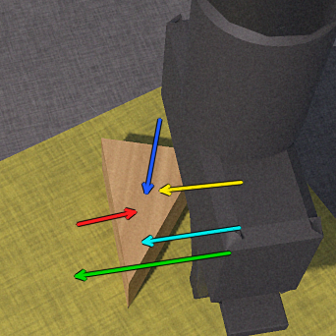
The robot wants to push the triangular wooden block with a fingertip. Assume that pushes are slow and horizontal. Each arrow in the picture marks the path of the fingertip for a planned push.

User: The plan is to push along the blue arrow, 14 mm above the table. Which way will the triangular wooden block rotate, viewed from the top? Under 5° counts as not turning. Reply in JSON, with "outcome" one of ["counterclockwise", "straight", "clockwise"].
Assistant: {"outcome": "straight"}

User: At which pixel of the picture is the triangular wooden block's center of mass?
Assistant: (143, 203)

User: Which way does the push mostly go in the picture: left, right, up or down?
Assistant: down

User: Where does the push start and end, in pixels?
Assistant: From (159, 119) to (146, 192)
